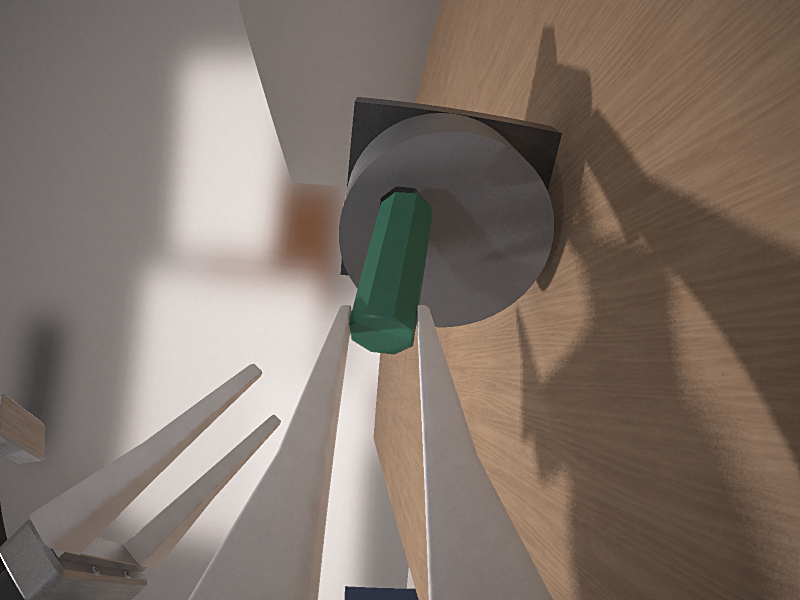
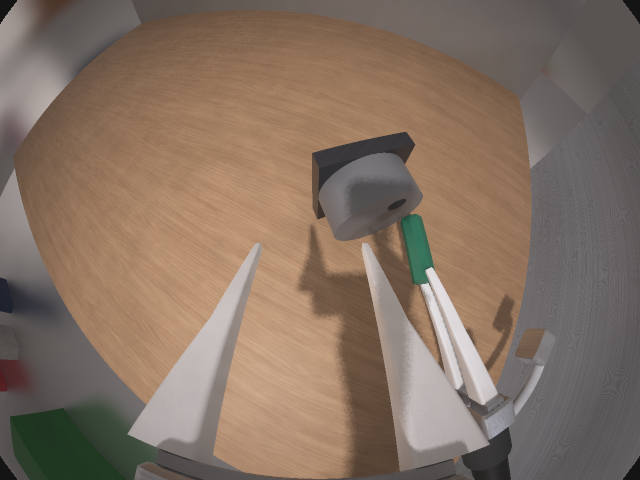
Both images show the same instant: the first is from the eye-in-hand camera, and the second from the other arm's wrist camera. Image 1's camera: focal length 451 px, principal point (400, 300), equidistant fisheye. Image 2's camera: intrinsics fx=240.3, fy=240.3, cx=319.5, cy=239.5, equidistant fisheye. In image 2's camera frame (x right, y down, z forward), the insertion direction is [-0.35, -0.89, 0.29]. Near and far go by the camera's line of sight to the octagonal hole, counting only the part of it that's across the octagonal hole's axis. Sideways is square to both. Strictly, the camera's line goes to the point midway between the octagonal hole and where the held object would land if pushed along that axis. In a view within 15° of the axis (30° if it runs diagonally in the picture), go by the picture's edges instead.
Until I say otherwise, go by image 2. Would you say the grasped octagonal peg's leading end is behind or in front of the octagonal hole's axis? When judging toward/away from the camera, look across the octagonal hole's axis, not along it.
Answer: behind
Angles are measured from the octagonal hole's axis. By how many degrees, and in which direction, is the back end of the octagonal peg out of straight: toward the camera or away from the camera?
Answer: 16°, toward the camera
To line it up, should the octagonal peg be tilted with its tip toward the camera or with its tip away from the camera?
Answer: Tilt it 16° with its tip toward the camera.
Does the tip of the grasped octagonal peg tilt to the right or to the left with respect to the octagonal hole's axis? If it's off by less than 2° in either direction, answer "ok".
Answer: right
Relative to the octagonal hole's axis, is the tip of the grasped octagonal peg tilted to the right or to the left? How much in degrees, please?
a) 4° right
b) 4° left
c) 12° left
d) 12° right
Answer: d
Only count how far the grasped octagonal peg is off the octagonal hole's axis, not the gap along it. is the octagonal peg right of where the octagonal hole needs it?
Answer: yes
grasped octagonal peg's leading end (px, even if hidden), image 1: (406, 211)
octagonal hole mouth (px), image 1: (402, 209)
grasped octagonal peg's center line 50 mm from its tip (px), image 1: (387, 305)
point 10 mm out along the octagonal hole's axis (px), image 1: (403, 217)
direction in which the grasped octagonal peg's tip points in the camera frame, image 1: [0.14, -0.77, 0.63]
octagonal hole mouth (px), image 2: (396, 204)
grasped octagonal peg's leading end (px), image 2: (410, 219)
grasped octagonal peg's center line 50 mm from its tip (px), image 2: (421, 267)
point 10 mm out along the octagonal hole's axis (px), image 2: (401, 213)
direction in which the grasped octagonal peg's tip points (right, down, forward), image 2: [-0.05, -0.90, 0.44]
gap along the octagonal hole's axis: 18.9 mm
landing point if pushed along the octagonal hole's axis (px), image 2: (402, 203)
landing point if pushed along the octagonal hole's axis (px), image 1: (405, 195)
